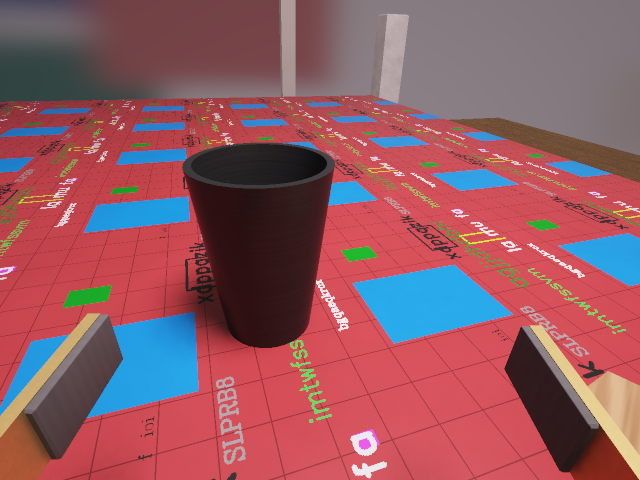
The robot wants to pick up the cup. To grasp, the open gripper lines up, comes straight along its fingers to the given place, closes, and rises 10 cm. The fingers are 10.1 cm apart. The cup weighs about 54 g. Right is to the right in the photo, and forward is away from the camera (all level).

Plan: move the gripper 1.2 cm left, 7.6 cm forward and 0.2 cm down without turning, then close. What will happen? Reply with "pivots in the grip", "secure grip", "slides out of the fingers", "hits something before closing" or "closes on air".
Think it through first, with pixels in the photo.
Open fingertips: [175, 215] and [404, 221]
Their height above the table: 7.0 cm
Way in: clear.
The fingers overlap it by 1.8 cm from their tips.
They meet a corner or a slope.
That's too steep for friction to hold.
Answer: slides out of the fingers

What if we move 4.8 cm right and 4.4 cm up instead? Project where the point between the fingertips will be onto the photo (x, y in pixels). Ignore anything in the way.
[562, 186]

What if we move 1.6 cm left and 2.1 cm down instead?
[257, 395]

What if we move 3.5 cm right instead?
[452, 344]

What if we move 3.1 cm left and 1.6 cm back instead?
[172, 394]

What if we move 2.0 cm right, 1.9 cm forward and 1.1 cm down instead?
[377, 324]

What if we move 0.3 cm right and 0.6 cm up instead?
[327, 325]

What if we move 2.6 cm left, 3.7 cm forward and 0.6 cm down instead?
[242, 277]

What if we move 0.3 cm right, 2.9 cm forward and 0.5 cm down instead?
[325, 288]
